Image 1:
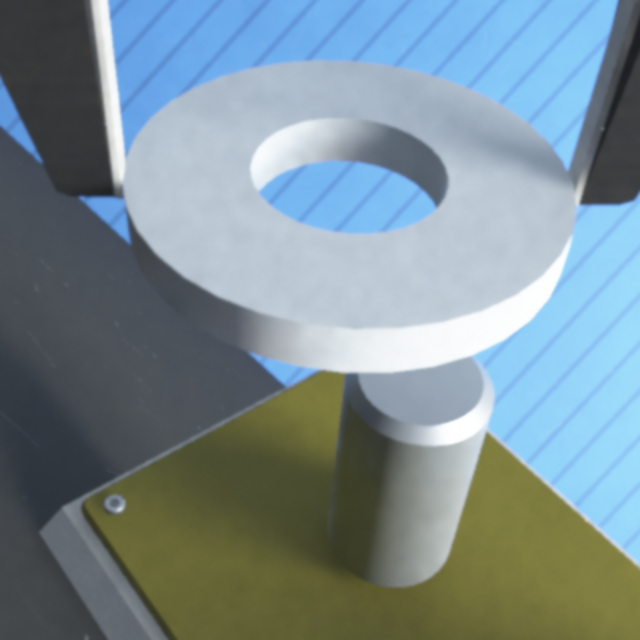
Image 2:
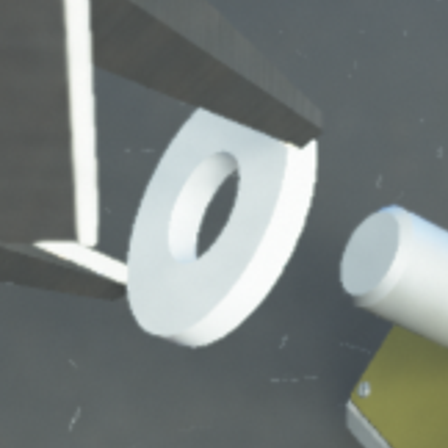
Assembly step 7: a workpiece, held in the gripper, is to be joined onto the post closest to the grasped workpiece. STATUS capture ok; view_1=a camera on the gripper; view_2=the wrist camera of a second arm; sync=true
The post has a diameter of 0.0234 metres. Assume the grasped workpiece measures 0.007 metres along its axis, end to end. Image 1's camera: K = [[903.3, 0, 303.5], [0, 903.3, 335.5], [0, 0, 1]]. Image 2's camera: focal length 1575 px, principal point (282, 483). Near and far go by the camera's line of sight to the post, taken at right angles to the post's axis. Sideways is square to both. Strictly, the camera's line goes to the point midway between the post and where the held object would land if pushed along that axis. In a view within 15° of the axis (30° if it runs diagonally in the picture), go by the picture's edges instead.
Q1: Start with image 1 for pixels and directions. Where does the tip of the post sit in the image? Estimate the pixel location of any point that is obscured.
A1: (421, 377)
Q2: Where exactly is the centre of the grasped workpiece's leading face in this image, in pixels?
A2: (345, 215)
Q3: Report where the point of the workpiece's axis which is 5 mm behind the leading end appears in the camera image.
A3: (348, 184)
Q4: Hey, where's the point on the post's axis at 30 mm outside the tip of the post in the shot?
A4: (452, 223)
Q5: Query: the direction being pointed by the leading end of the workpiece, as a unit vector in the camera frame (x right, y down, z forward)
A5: [-0.05, 0.70, 0.71]
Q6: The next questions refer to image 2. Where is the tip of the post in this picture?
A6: (370, 253)
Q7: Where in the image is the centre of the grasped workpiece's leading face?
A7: (230, 220)
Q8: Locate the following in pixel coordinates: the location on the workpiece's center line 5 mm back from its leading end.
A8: (211, 211)
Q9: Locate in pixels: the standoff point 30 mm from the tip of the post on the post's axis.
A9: (261, 199)
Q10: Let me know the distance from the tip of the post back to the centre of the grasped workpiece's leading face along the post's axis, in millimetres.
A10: 27.9
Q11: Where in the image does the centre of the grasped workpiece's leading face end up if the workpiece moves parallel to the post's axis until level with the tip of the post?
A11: (328, 267)
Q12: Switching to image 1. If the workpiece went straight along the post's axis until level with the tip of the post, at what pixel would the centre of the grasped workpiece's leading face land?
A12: (331, 357)
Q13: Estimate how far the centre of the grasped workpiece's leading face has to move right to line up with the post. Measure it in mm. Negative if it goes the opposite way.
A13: 14.2
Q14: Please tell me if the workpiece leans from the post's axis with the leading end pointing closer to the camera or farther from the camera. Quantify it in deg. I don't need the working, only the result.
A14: 0.0 degrees
